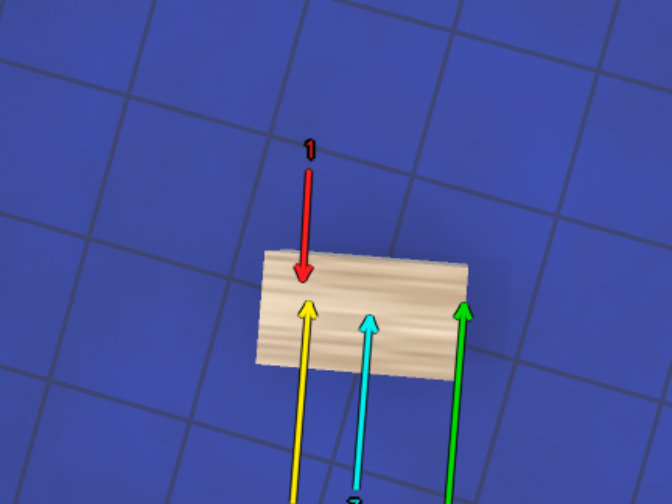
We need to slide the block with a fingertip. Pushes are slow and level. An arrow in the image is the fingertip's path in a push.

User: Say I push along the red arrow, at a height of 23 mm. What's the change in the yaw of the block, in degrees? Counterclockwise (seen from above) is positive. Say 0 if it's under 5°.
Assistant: 22
